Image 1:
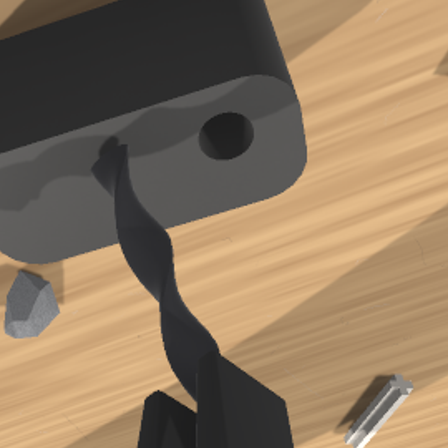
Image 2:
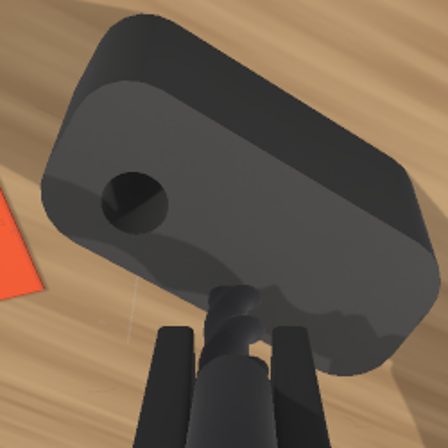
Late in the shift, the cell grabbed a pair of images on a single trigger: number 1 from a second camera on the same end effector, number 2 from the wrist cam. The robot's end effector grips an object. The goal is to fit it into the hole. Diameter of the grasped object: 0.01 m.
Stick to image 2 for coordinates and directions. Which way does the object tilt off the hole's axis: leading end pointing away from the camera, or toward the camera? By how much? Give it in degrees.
19 degrees away

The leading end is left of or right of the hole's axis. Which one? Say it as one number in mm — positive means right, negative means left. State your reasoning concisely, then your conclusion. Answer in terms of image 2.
Leading end at [235, 298], hole at [134, 203]
Gap along the axis ≈ 2.8 mm
Pushed straight in, it lands at [235, 290]
Its miss has a component of 107.6 px right
Scale that way ≈ 5.46 px/mm
Offset = 107.6 / 5.46 = 19.7 mm
Answer: 19.7

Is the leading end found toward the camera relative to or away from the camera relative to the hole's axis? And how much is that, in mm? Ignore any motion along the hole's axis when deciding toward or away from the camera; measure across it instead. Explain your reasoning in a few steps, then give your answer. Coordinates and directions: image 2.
Image 2: leading end at [235, 298], hole at [134, 203]
Image 1: leading end at [109, 159], hole at [226, 137]
Let g be the gap along the axis, d the offset away from image 2's camera, and s the offset to the right in image 2
s ≈ 19.7 mm
In image 2 it looks 13.1 mm out along the axis: 0.44 g + 0.89 d - 0.11 s = 13.1
In image 1 it looks -2.5 mm out along the axis: 0.64 g - 0.69 d + 0.34 s = -2.5
Solving: g = 2.7 mm, d = 15.8 mm
Answer: 15.8 mm away

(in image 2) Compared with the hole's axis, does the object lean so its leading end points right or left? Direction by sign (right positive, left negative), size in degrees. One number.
2
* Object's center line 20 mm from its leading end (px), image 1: [143, 238]
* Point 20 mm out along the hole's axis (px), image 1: [243, 203]
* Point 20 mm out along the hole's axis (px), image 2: [124, 257]
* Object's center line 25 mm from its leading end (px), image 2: [234, 328]
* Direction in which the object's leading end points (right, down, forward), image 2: [0.00, -0.31, 0.95]
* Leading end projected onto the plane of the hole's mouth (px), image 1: [108, 150]

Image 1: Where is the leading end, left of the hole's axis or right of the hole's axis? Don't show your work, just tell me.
Left

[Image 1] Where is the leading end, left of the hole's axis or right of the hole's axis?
Left
